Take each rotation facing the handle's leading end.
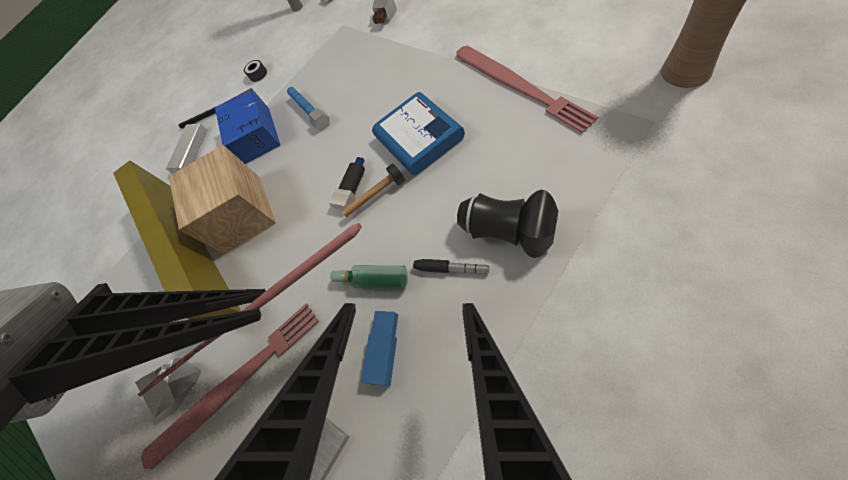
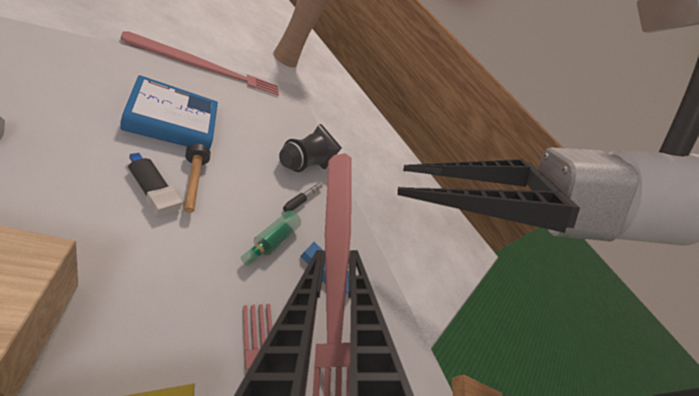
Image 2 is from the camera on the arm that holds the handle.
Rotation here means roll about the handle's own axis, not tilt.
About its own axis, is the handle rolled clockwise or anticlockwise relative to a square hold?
Clockwise
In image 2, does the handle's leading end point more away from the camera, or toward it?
Away
